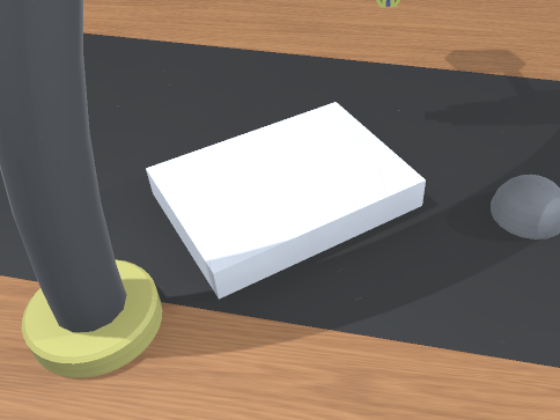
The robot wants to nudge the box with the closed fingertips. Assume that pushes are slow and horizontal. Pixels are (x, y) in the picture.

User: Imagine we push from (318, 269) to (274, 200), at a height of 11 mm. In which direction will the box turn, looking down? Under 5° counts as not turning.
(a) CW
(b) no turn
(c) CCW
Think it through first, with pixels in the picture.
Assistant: In the picture, it goes mostly up.
The center of mass is at (285, 187).
The push's line passes left of the center of mass.
Pushing up, left of the center of mass, turns it clockwise.
Answer: a
